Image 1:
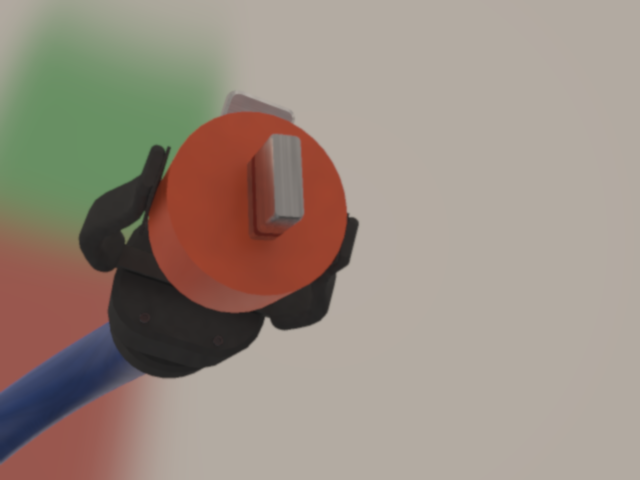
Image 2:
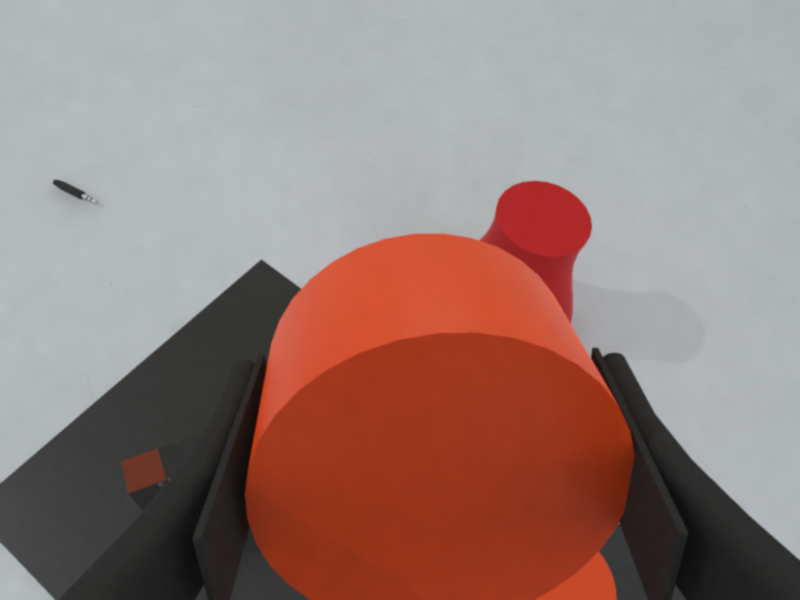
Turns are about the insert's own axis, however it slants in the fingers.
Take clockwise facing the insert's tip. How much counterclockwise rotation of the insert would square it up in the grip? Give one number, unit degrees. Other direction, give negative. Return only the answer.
-18

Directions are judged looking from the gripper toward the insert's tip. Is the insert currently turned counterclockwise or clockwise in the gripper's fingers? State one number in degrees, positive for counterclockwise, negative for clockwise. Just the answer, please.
-18
